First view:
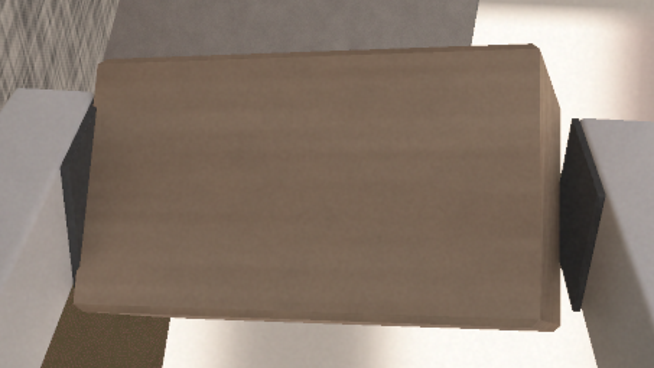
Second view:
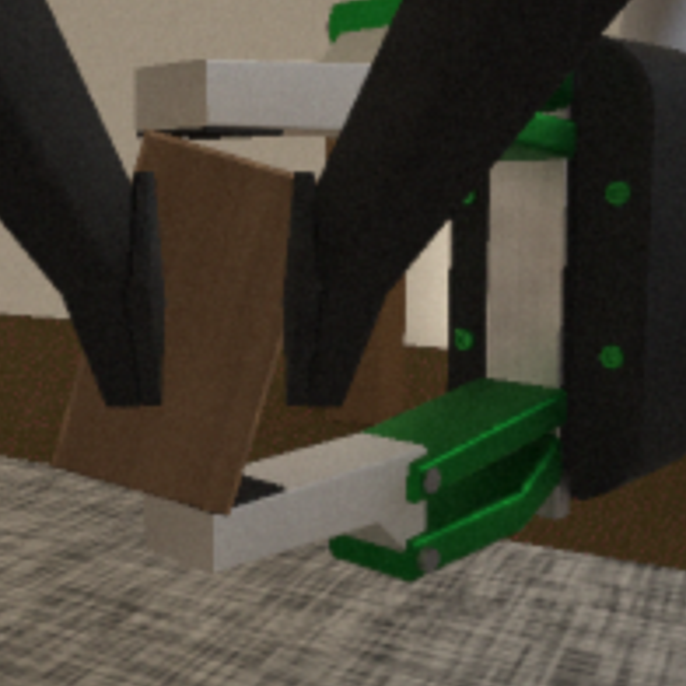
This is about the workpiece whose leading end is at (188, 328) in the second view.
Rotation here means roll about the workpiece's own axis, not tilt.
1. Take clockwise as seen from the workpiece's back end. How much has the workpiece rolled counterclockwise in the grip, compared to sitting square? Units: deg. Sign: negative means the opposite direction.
17
